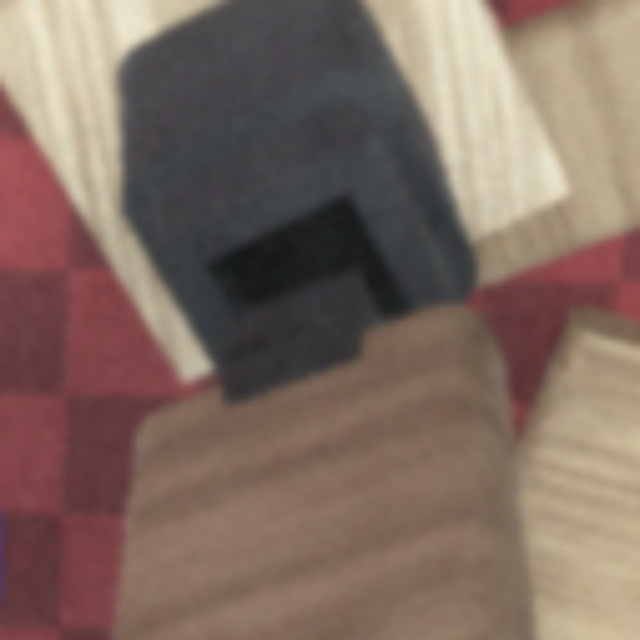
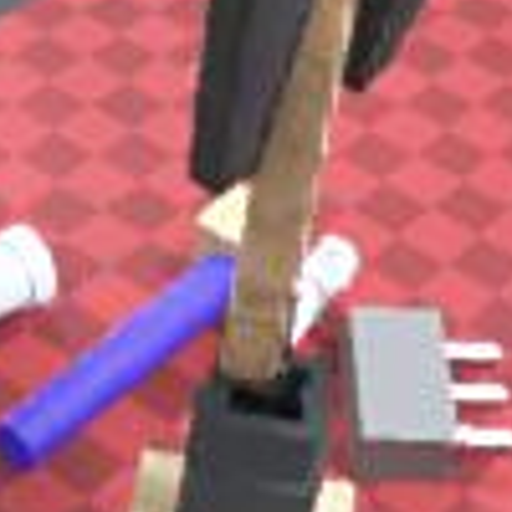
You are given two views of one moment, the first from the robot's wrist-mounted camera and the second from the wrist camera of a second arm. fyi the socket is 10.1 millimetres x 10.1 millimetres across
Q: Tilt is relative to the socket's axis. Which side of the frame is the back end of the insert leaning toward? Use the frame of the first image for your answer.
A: Left
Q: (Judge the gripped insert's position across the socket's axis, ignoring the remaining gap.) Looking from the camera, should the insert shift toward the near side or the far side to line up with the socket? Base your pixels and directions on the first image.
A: Near side
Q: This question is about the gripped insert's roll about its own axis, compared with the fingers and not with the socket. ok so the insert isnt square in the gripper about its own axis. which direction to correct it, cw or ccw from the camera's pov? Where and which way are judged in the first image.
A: cw
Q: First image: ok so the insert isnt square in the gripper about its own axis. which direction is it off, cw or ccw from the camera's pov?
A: ccw
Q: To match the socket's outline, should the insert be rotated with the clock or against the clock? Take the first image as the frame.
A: against
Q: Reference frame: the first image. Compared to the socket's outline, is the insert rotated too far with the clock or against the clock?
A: with
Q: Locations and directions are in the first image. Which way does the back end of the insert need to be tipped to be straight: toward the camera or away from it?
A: The back end needs to be tipped toward the camera.
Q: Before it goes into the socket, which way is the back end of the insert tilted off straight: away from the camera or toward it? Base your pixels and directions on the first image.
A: The back end is tilted 2° away from the camera.
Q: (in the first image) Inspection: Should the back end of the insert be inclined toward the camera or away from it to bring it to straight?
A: The back end should be inclined 2° toward the camera.
